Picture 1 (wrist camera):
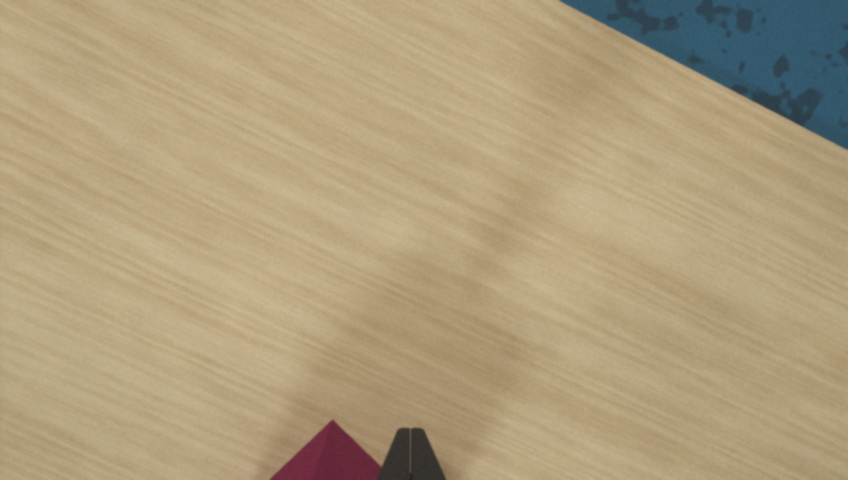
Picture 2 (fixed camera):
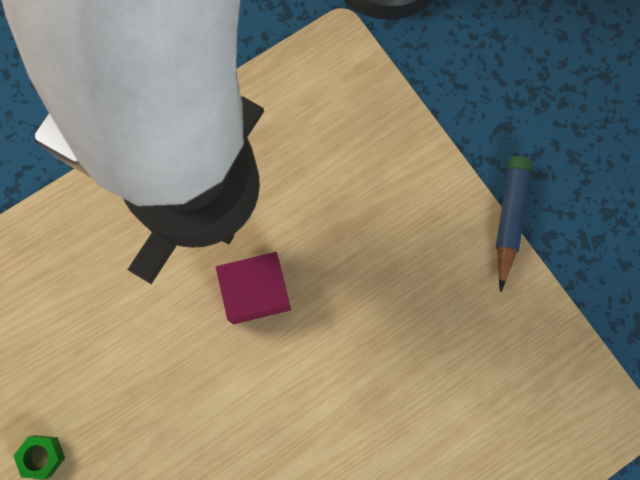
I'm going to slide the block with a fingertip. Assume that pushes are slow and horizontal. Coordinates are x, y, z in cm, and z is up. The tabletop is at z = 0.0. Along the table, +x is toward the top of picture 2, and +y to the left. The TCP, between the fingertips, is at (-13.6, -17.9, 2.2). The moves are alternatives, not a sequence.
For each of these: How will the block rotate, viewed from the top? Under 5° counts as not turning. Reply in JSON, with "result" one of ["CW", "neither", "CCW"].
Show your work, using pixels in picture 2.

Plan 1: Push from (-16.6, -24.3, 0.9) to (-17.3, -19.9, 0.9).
Center of mass: (254, 289)
Path: (322, 285) to (258, 296)
Looking along the push, its line passes 0.5 cm left of the center of mass.
Pushing on the left turns it clockwise.
Answer: {"result": "CW"}

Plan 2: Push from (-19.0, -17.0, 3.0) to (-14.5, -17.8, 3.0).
Center of mass: (254, 289)
Path: (211, 318) to (224, 250)
Looking along the push, its line passes 2.3 cm left of the center of mass.
Pushing on the left turns it clockwise.
Answer: {"result": "CW"}
